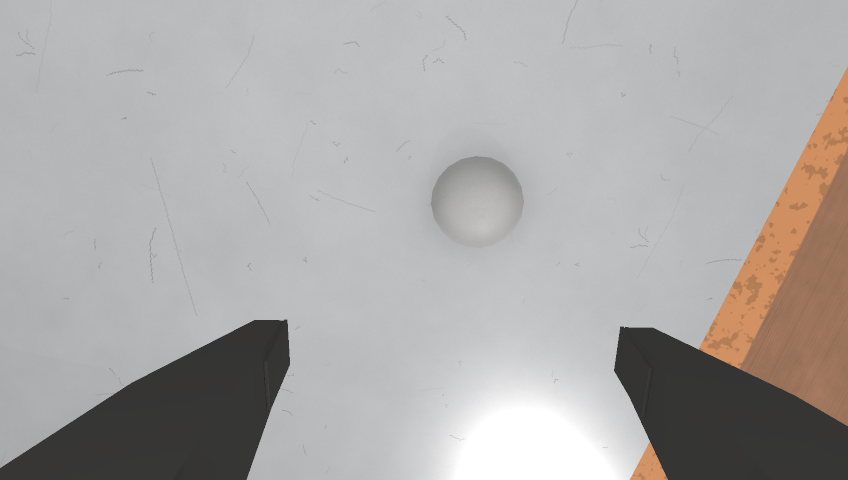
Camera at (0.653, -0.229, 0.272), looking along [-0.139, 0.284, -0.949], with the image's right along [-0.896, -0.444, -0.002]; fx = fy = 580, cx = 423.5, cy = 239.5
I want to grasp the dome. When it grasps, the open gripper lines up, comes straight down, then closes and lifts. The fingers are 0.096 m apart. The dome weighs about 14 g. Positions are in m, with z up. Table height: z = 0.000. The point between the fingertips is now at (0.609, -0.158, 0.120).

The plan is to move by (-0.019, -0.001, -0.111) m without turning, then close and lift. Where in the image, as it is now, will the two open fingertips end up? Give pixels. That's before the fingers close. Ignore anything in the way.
(378, 244) and (578, 248)

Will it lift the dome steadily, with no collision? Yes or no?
No

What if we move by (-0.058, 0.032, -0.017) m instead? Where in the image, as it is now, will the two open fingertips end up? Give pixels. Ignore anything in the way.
(420, 458) and (694, 464)

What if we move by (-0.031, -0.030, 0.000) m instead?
(430, 299) and (766, 306)
